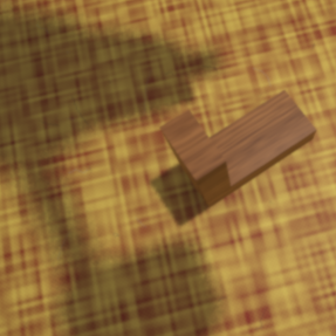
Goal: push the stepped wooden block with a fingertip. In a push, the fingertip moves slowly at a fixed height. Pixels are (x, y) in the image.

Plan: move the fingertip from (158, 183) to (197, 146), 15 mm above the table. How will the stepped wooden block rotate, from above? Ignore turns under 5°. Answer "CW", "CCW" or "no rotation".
CW
